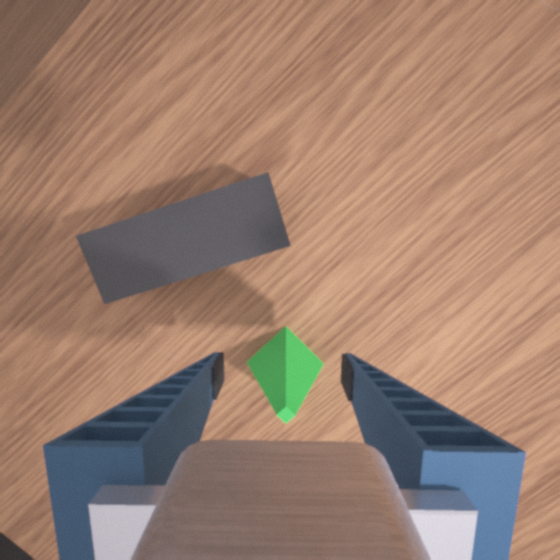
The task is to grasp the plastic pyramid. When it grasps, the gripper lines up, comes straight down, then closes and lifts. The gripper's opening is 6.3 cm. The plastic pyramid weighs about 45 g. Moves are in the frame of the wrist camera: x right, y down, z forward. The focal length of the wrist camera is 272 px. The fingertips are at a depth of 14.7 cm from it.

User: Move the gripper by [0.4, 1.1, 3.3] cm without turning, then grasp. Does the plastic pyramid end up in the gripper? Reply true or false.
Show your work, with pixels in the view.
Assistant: Open fingertips: [241, 367] and [336, 368]
Their height above the table: 3.6 cm
Way in: clear.
The fingers overlap it by 2.8 cm from their tips.
They meet a corner or a slope.
That's too steep for friction to hold.
Answer: false
